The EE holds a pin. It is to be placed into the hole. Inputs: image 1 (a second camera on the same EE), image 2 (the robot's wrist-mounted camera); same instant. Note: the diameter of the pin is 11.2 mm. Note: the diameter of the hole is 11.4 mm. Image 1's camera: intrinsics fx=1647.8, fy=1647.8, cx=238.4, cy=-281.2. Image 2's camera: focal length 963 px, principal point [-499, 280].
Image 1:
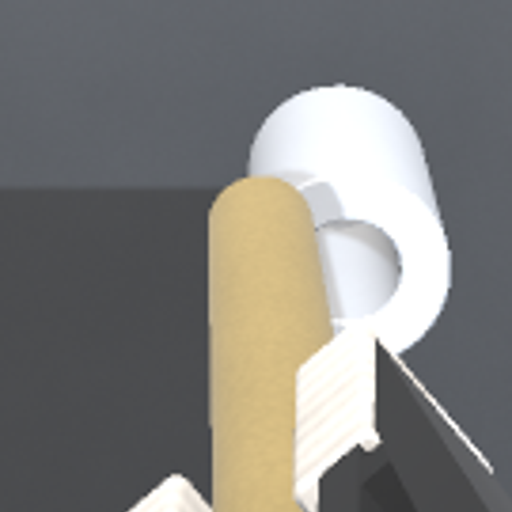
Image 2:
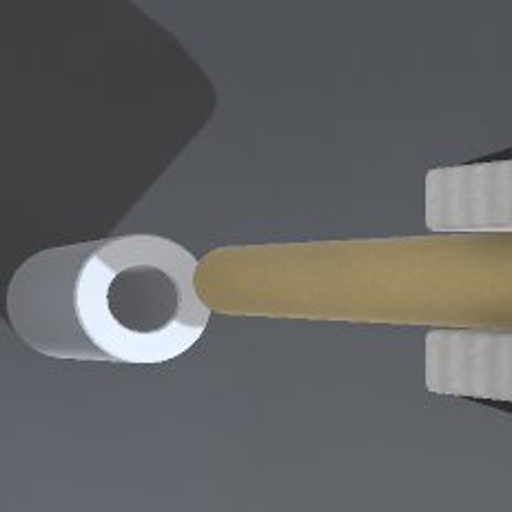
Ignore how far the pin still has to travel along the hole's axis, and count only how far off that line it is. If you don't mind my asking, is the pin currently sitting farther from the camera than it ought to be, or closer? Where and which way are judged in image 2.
farther
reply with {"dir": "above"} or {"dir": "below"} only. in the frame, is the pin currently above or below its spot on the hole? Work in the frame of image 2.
{"dir": "above"}
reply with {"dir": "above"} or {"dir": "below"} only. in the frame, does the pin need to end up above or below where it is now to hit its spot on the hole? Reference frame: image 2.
{"dir": "below"}
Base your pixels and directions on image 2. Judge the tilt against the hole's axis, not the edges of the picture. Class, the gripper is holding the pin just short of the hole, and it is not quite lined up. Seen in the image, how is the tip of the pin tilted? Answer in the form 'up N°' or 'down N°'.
up 2.8°
